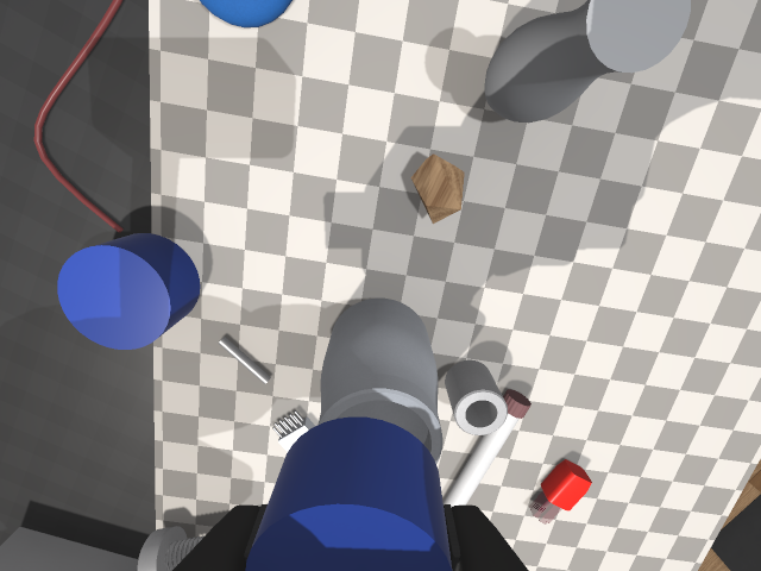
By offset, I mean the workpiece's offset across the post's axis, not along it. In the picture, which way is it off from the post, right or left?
left
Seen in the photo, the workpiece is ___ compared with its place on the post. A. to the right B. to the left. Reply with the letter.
B
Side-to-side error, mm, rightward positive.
-5.6 mm
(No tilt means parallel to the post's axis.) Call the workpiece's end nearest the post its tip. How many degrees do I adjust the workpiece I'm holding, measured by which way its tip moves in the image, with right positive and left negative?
-2°
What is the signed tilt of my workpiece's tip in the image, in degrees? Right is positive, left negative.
2°
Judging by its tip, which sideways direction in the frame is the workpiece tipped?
Right
